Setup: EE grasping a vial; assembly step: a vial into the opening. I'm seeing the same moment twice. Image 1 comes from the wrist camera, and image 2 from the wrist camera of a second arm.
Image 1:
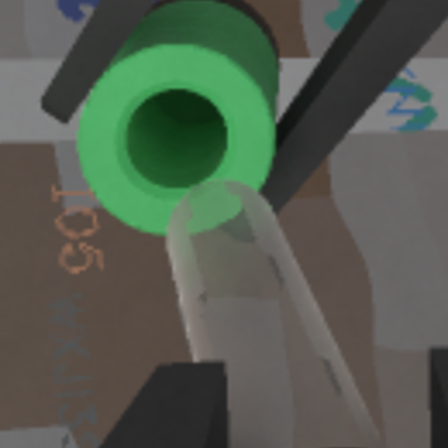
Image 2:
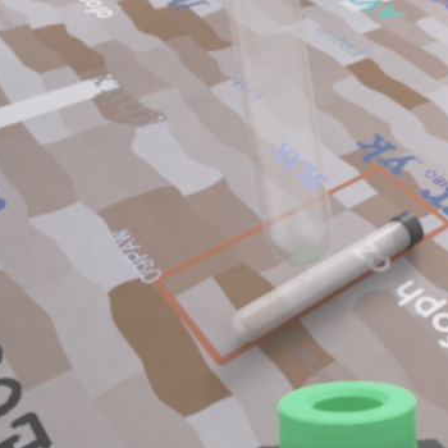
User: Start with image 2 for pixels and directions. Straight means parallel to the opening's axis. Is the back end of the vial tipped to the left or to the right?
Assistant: left

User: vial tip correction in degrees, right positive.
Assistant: -7

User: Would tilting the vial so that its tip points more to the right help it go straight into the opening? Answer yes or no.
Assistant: no

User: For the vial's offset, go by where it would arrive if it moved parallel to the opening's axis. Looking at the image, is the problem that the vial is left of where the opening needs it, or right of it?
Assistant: It's left of it.

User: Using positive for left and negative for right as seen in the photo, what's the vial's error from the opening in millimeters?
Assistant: +7.3 mm

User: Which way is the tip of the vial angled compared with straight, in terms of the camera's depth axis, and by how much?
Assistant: Away from the camera, 4°

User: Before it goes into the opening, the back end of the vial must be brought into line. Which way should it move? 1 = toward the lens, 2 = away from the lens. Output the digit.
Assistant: 2

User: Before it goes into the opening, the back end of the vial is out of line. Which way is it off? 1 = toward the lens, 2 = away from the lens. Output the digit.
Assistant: 1
